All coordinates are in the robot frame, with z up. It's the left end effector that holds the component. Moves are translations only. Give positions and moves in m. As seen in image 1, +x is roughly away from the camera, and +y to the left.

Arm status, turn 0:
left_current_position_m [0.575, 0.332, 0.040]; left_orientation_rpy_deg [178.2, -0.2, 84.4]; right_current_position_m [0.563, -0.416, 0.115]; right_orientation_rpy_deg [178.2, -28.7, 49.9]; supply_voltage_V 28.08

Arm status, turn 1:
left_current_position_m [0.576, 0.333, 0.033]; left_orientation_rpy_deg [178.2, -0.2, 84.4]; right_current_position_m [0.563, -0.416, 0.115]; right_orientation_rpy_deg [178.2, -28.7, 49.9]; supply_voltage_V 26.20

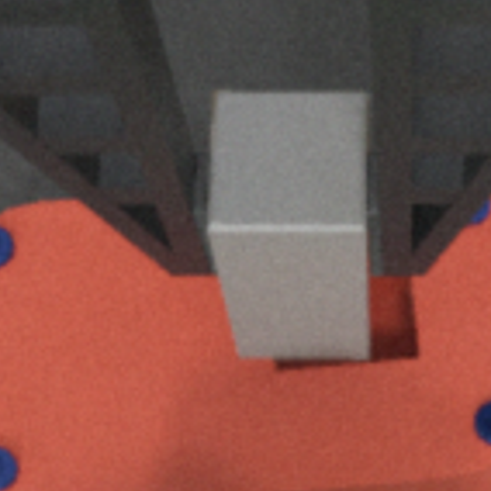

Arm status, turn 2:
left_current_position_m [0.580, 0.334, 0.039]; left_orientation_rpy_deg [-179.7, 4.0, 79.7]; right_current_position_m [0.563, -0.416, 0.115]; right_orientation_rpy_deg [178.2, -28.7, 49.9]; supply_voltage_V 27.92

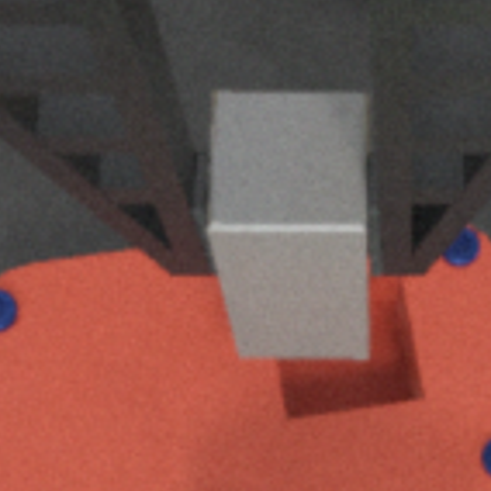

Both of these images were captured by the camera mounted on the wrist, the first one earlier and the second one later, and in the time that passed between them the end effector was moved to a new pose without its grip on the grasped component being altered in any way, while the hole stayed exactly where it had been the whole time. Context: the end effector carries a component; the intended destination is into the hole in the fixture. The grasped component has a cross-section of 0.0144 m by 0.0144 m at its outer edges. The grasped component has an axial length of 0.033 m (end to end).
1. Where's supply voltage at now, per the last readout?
27.92 V
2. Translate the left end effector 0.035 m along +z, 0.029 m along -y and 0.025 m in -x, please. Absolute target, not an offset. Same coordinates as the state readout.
[0.555, 0.305, 0.074]
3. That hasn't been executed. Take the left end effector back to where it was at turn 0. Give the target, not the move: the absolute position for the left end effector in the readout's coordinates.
[0.575, 0.332, 0.040]
